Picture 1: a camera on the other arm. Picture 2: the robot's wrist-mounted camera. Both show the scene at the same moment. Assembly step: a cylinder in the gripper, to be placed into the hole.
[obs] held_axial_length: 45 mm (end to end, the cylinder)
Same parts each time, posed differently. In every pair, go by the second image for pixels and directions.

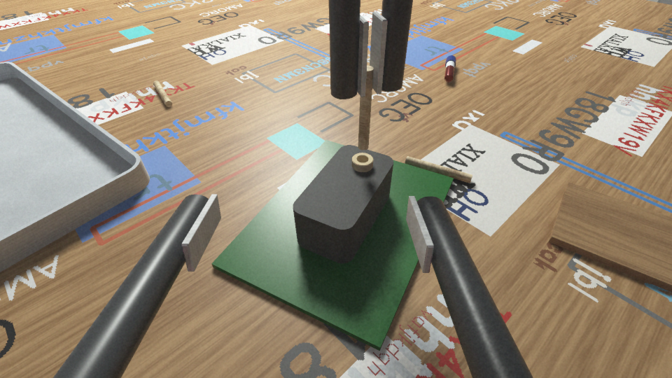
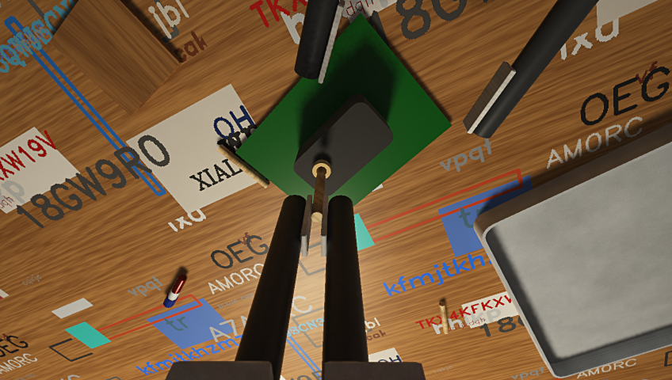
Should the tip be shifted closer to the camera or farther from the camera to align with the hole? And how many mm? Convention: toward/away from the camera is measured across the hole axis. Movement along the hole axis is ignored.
0.0 mm
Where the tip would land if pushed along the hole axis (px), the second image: (321, 171)
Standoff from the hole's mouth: 8.1 mm

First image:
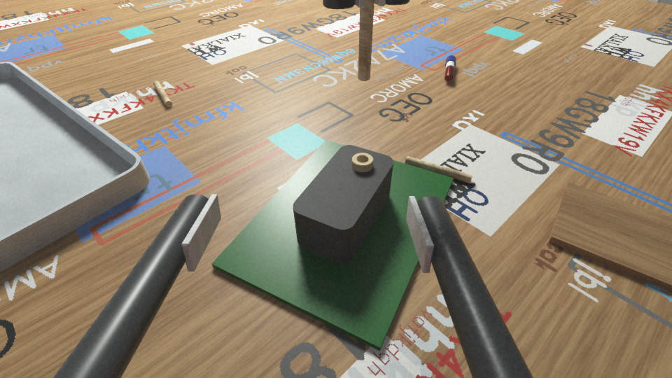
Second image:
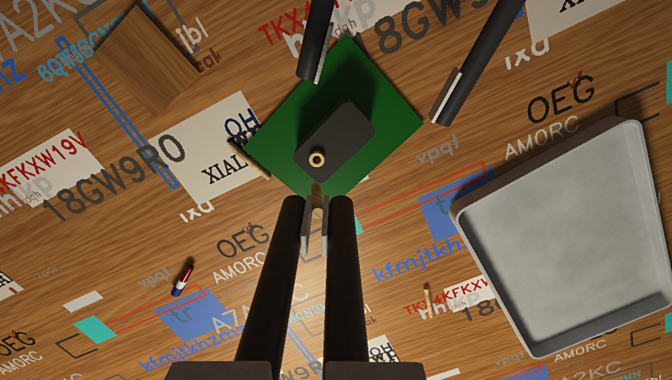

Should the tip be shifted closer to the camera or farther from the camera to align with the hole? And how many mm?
1.8 mm closer
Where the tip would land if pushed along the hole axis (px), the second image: (317, 162)
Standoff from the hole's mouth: 47.2 mm

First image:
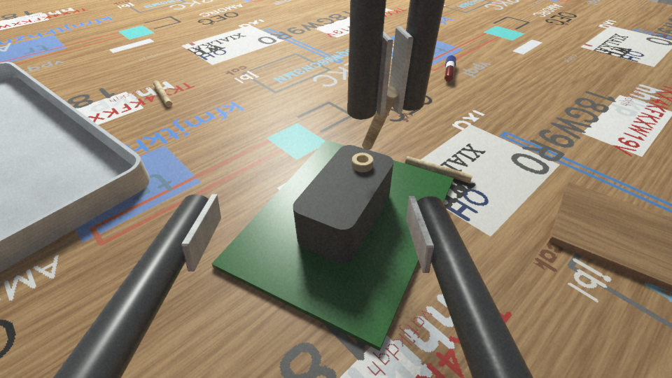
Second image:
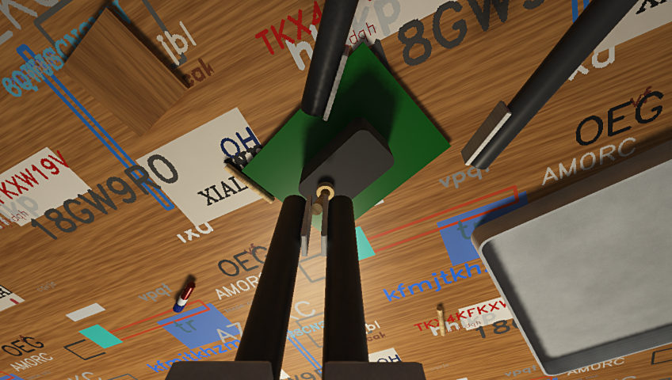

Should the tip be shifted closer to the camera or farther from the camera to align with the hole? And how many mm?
3.3 mm farther
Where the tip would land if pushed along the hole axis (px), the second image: (324, 188)
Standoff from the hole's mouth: 11.5 mm

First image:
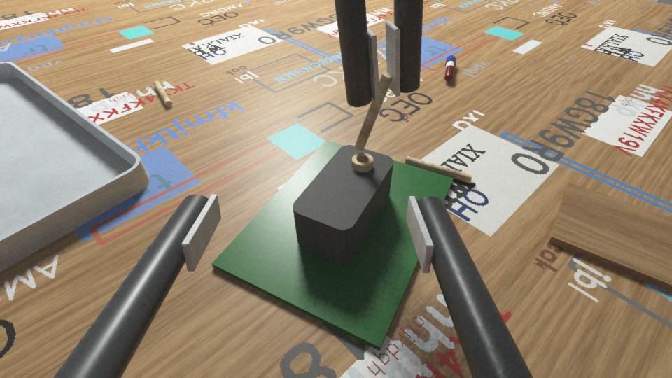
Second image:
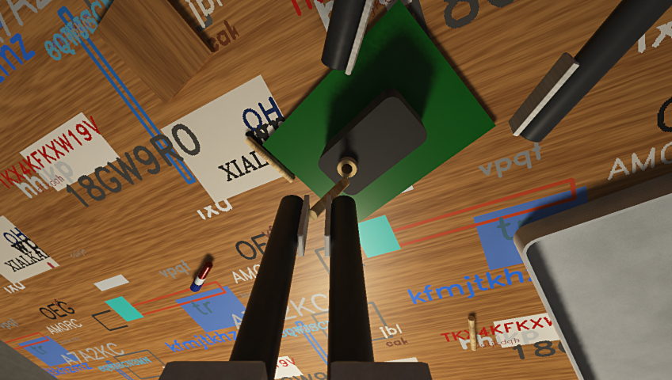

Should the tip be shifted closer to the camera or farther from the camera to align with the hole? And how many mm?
7.0 mm closer
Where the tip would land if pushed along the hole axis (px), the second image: (345, 179)
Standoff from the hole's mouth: 2.9 mm

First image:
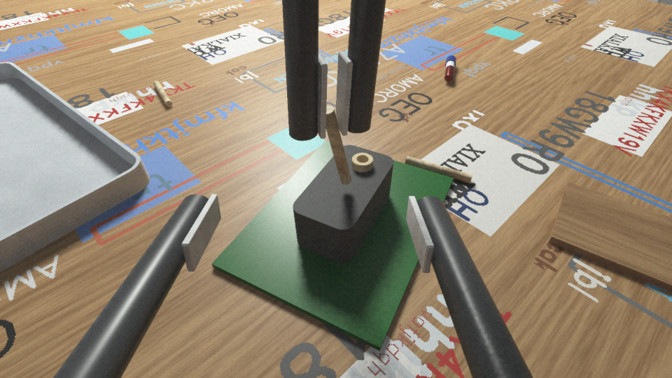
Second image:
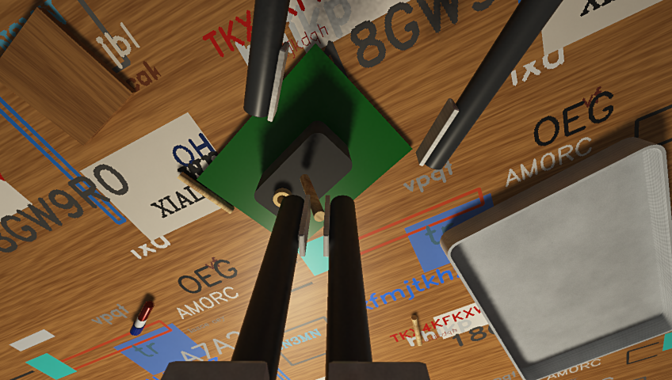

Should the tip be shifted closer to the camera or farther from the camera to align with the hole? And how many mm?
17.8 mm farther
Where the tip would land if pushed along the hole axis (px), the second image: (304, 177)
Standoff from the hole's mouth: 0.7 mm
